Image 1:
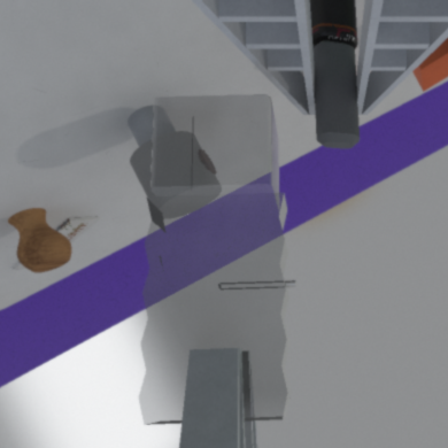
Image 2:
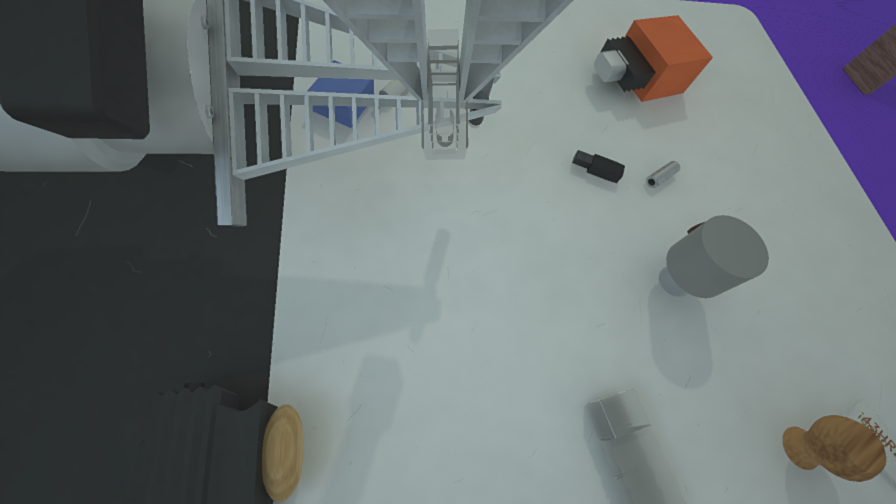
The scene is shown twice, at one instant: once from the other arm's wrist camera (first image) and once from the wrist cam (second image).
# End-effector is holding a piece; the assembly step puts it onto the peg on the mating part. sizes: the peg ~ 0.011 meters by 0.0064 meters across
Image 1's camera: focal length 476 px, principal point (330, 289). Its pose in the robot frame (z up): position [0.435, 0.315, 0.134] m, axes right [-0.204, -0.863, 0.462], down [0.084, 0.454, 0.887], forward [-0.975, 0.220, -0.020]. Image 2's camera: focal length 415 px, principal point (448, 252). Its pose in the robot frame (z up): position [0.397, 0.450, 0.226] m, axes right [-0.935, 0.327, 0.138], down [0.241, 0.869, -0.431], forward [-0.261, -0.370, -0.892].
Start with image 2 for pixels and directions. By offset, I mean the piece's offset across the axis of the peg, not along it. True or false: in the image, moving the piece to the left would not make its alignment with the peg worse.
False

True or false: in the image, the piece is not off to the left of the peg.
False

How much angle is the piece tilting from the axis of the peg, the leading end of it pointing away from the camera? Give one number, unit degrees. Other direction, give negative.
1

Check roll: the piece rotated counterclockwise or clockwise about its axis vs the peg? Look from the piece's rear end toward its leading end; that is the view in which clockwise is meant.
Counterclockwise

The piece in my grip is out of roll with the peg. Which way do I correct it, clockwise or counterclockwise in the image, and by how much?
Clockwise, by 12°.

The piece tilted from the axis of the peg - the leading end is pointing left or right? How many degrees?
Right, 1°

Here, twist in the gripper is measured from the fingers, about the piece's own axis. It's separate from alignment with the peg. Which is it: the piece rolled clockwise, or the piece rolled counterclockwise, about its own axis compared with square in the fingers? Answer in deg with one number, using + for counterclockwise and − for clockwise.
1

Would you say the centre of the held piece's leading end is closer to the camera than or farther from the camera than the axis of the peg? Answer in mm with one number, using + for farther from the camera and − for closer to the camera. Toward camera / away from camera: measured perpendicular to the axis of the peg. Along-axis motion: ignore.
-28

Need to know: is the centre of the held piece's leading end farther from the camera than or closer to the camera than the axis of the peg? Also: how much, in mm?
Closer, 28 mm
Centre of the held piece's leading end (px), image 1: (221, 119)
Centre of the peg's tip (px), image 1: (338, 145)
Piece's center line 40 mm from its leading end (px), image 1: (219, 310)
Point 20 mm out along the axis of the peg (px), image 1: (342, 222)
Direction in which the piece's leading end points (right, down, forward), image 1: [-0.04, -0.98, 0.19]
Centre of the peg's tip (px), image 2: (486, 77)
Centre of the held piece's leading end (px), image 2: (444, 133)
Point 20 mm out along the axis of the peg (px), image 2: (492, 55)
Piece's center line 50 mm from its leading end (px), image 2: (443, 87)
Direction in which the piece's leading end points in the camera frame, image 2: [0.00, 0.00, 1.00]
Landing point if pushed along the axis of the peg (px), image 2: (444, 135)
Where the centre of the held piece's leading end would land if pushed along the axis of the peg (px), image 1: (221, 107)

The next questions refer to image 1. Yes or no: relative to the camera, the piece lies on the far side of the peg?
No

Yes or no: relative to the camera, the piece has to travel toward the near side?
No

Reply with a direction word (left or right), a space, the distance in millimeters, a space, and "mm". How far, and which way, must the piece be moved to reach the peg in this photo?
right 26 mm
